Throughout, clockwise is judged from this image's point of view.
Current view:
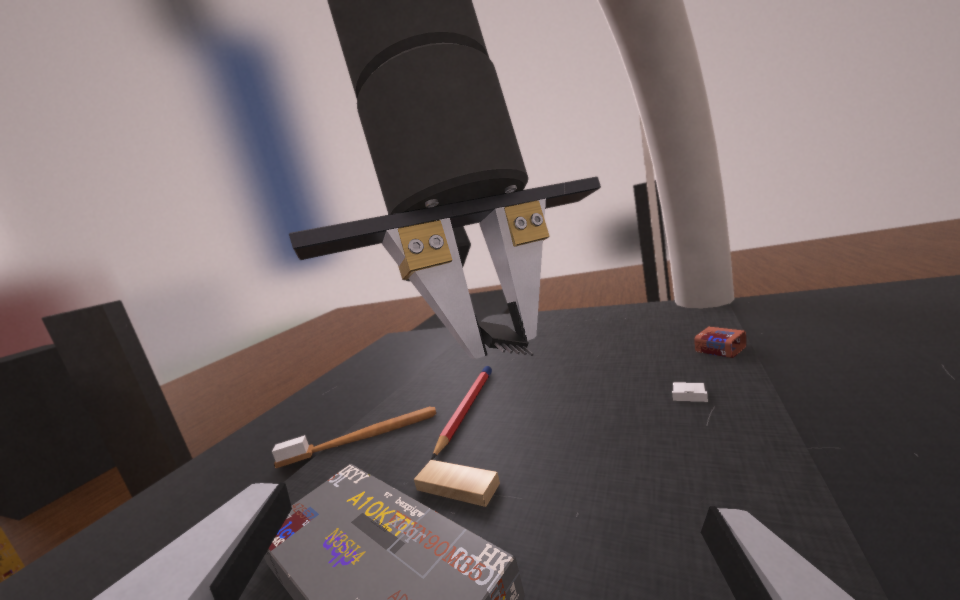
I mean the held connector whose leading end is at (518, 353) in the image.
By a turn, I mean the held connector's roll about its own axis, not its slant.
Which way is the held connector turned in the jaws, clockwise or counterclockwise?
clockwise

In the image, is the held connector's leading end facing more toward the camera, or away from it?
toward
